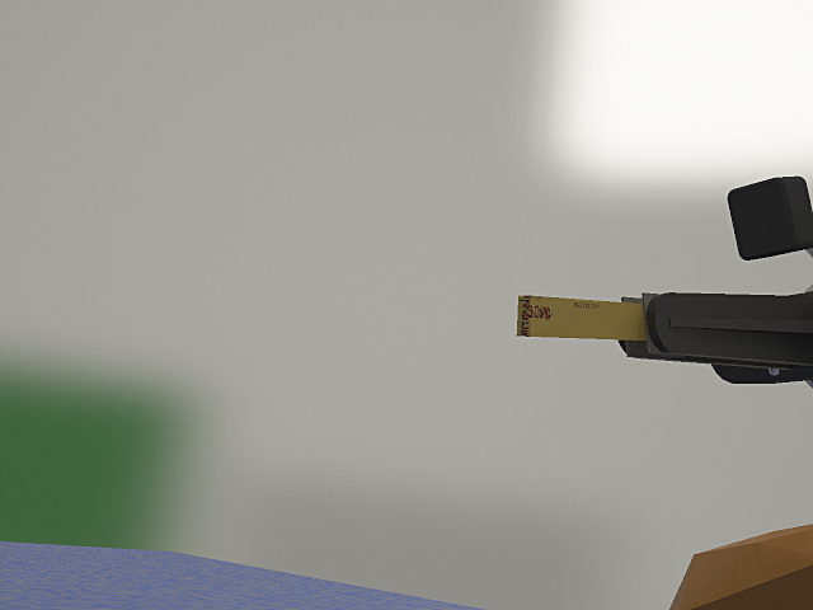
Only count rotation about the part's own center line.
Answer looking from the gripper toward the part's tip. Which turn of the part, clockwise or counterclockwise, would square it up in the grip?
clockwise
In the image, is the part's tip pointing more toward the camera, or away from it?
toward
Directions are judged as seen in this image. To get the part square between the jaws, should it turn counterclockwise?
yes
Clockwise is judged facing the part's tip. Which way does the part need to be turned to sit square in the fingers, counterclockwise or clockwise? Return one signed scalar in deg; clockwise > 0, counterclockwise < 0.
-10
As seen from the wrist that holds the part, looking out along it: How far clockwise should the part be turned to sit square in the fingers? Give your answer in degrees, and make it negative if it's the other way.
10
